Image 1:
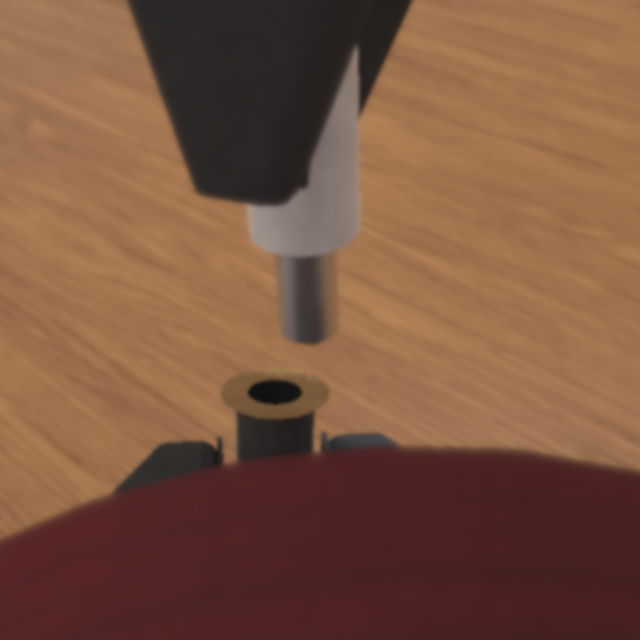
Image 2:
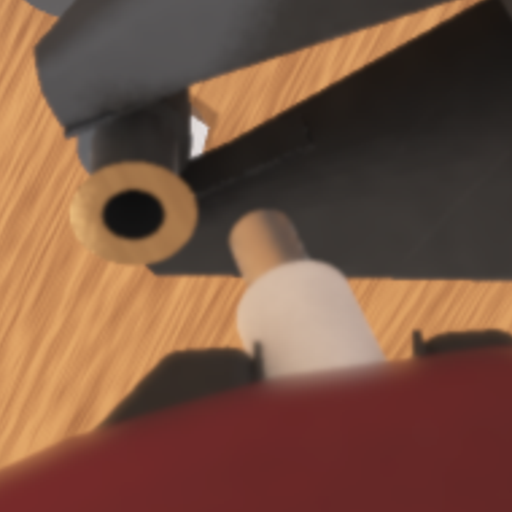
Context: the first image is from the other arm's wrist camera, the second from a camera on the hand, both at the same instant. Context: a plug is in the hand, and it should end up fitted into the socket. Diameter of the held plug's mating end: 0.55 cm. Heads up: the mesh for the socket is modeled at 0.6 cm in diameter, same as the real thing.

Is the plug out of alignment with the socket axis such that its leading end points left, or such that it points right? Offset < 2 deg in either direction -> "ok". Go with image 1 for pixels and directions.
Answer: Right
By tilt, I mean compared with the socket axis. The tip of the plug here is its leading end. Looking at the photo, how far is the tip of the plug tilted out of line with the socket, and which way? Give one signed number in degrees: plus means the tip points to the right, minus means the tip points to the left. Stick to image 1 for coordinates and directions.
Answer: 3°
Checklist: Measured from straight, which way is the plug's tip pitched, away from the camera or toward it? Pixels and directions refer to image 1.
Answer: The tip is pitched 11° away from the camera.
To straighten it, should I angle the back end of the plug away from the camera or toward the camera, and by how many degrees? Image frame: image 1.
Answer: Away from the camera, 11 degrees
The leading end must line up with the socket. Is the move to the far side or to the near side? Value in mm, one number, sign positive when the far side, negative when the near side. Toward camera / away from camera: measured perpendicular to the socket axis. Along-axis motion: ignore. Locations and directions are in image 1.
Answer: 12.4
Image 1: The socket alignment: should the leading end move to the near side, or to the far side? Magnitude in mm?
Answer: Far side, 12.4 mm
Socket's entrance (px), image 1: (275, 392)
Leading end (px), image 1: (309, 333)
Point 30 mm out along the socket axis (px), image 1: (274, 115)
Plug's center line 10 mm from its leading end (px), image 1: (304, 238)
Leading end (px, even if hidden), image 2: (259, 231)
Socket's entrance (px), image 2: (133, 214)
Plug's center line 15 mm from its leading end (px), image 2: (308, 341)
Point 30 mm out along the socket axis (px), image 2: (130, 438)
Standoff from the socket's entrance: 12.6 mm
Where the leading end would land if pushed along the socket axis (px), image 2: (251, 150)
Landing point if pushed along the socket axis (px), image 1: (308, 452)
